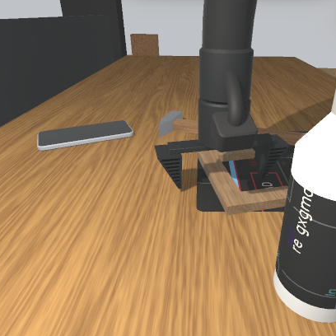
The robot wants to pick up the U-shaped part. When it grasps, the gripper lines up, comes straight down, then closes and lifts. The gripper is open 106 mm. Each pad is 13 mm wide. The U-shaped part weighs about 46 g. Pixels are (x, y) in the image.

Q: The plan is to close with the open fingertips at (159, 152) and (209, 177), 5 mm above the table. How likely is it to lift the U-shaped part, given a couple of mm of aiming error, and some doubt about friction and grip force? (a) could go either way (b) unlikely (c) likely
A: b
